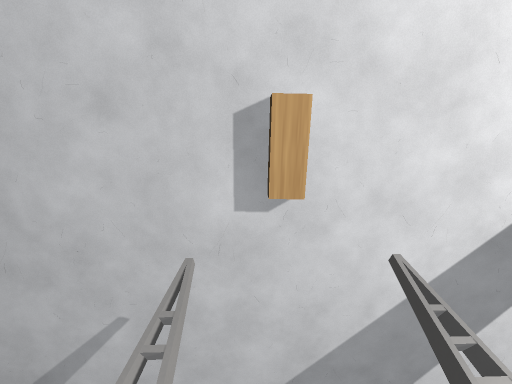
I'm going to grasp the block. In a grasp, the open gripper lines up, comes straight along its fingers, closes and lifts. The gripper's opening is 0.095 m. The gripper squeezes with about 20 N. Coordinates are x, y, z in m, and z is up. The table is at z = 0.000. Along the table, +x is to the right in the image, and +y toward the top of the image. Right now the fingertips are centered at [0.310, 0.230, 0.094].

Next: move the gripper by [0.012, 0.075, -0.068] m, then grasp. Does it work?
No.

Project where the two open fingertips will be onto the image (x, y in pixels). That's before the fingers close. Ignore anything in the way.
[228, 107] and [366, 106]

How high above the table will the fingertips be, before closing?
0.025 m

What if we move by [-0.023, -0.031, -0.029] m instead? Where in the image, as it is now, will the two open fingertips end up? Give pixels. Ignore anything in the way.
[172, 278] and [320, 275]

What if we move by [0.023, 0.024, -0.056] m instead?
[244, 183] and [379, 181]

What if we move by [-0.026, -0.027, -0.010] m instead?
[155, 294] and [326, 290]

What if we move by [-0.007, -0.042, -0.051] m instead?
[205, 272] and [332, 269]
